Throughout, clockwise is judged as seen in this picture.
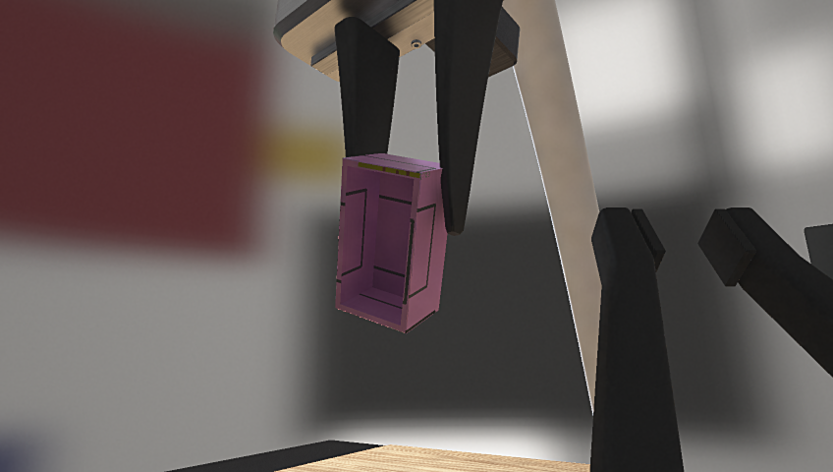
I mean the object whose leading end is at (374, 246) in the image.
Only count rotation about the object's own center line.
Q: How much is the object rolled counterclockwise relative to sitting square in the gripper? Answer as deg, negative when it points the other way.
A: -25
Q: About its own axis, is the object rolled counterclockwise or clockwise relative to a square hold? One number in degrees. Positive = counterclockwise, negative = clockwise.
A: -25
